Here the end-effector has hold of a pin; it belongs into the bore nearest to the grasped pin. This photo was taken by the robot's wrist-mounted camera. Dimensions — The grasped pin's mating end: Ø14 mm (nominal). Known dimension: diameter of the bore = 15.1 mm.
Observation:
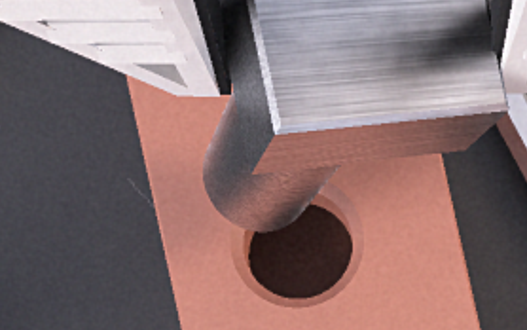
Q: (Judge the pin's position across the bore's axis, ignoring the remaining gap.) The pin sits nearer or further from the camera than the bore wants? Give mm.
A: Further, 7 mm.
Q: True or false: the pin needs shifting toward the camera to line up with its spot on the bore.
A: True
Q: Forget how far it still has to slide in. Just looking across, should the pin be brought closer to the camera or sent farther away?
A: closer
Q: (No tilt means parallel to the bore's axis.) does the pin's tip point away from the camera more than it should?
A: yes
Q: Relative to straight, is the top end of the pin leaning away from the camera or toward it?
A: It leans 6 degrees toward the camera.
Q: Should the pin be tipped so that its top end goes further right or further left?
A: left
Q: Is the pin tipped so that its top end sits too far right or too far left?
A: right
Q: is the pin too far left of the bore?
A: yes
